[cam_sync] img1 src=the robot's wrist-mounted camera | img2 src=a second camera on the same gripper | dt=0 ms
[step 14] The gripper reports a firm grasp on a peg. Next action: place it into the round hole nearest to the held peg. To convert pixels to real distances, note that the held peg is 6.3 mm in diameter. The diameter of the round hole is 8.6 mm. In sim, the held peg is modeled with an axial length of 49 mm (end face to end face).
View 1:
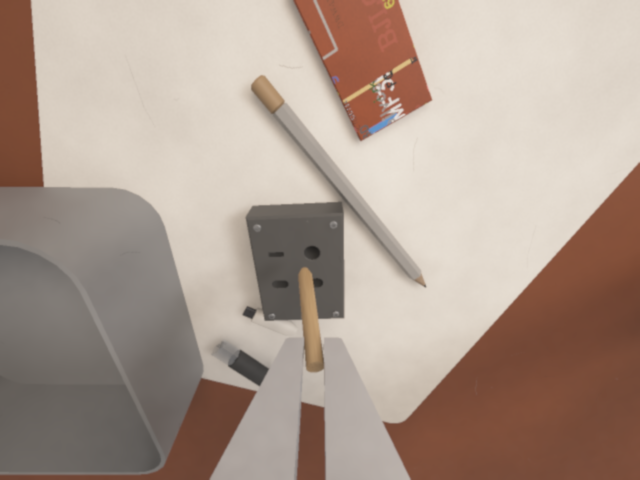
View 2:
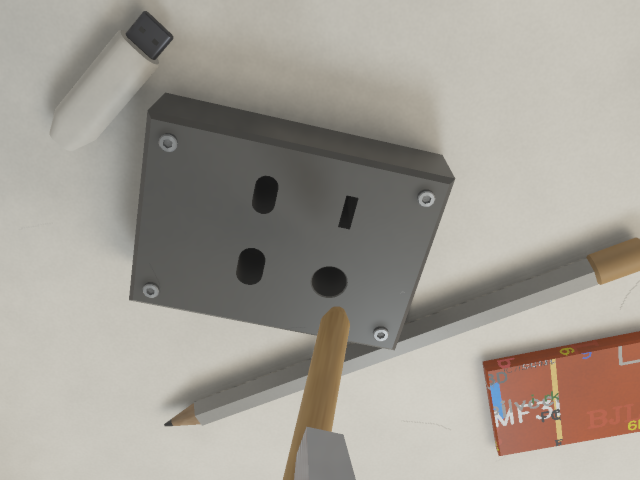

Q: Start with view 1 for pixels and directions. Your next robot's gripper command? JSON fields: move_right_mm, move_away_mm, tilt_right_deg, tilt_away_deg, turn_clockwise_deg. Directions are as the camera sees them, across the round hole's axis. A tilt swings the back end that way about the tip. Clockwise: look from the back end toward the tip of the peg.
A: {"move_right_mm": 3.2, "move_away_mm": 0.6, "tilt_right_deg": -7, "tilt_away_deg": -6, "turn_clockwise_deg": 0}
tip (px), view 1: [304, 270]
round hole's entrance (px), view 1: [312, 253]
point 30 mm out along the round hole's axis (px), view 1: [310, 287]
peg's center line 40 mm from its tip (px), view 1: [312, 343]
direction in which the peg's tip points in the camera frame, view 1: [-0.12, -0.56, 0.82]
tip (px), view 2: [337, 312]
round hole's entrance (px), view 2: [329, 282]
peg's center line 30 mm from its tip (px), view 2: [315, 418]
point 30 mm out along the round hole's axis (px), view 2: [330, 359]
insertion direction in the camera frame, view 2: [0.00, -0.46, 0.89]
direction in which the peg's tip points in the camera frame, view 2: [0.15, -0.53, 0.84]
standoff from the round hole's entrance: 17.6 mm
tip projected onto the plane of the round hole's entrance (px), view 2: [335, 272]
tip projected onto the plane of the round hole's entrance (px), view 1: [306, 251]
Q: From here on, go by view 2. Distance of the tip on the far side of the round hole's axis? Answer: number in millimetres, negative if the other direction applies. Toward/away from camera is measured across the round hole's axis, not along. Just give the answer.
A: -2.7
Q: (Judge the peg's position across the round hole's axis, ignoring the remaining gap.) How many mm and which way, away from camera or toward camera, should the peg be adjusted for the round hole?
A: 2.7 mm away from the camera.
